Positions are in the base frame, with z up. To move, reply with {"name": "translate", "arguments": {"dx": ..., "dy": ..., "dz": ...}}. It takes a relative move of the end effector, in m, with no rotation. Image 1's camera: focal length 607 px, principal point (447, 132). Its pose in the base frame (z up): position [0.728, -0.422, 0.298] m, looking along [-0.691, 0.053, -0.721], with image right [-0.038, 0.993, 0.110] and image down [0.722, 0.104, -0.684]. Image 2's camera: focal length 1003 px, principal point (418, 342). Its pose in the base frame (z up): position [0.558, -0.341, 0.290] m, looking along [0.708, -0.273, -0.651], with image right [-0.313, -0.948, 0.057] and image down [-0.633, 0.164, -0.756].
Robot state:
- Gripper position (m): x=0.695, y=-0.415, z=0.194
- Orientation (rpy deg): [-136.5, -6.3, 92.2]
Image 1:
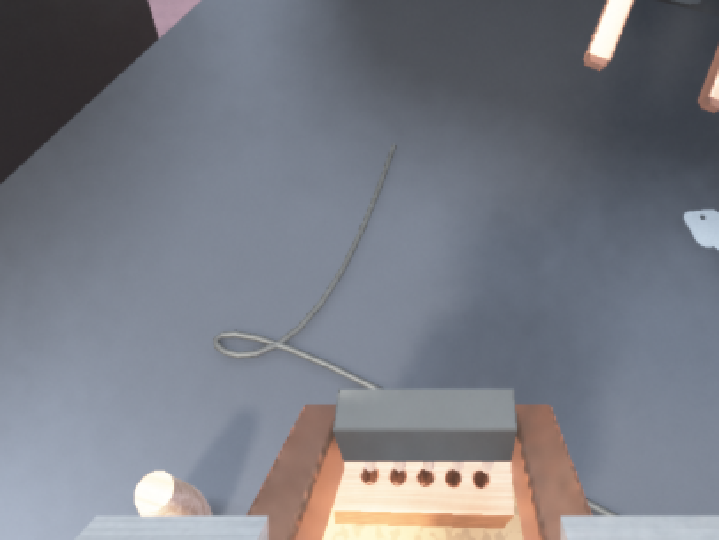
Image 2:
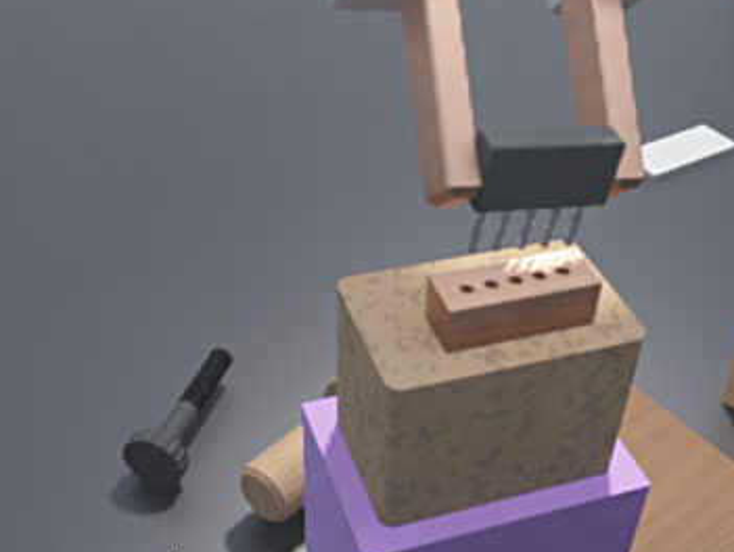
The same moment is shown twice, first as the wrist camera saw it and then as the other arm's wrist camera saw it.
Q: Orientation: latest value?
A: [-136.5, -6.3, 92.2]
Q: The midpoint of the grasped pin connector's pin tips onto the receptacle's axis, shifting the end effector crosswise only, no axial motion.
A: {"name": "translate", "arguments": {"dx": 0.000, "dy": 0.000, "dz": 0.000}}
